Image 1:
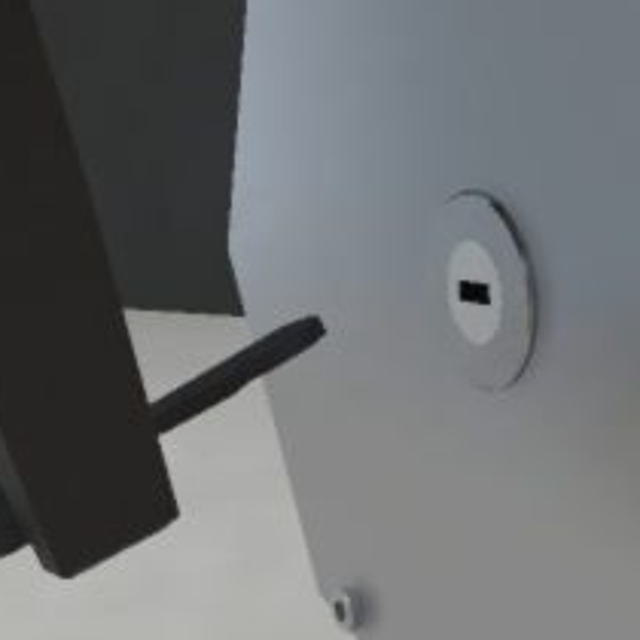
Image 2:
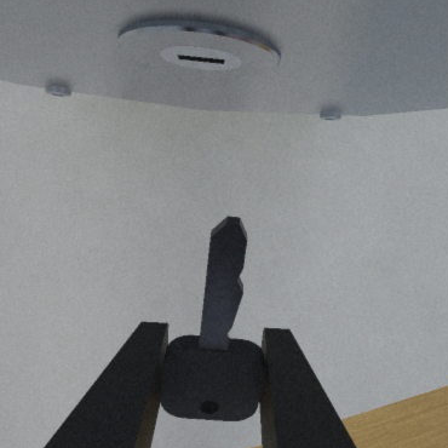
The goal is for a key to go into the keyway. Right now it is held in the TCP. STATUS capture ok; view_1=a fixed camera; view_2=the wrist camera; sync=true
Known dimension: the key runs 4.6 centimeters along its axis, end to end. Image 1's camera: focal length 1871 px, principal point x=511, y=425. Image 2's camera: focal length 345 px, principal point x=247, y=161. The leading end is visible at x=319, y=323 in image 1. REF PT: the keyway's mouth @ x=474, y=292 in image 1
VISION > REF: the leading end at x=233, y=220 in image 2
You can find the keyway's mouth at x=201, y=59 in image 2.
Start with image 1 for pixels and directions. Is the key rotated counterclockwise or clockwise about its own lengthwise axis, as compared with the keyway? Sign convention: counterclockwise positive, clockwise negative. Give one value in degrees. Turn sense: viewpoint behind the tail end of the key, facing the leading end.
3

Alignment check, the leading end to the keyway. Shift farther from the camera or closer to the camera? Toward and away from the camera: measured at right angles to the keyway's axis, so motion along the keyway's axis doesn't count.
farther

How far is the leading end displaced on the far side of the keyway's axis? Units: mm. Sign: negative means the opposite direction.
-6.9

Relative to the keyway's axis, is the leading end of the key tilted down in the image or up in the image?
up

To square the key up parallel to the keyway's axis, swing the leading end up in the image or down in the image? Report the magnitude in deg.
down, 21°

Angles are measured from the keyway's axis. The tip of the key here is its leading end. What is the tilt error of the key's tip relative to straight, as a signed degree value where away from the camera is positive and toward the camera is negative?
-5°

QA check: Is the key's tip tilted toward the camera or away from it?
The tip is tilted 5° toward the camera.
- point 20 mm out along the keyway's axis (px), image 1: x=329, y=314
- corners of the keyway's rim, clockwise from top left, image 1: x=458, y=279, x=489, y=283, x=490, y=305, x=459, y=300
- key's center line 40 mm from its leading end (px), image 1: x=8, y=509
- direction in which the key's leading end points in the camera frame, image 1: [0.77, -0.50, 0.39]
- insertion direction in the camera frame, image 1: [0.84, -0.16, 0.52]
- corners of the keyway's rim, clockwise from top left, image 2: x=177, y=54, x=224, y=59, x=224, y=63, x=178, y=59
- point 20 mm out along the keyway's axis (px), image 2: x=191, y=186
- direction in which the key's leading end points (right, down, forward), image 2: [0.13, -0.92, -0.37]
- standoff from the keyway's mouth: 24.9 mm
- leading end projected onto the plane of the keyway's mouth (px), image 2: x=245, y=63
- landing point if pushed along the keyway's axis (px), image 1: x=504, y=295

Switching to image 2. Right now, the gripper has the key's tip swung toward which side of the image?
Right
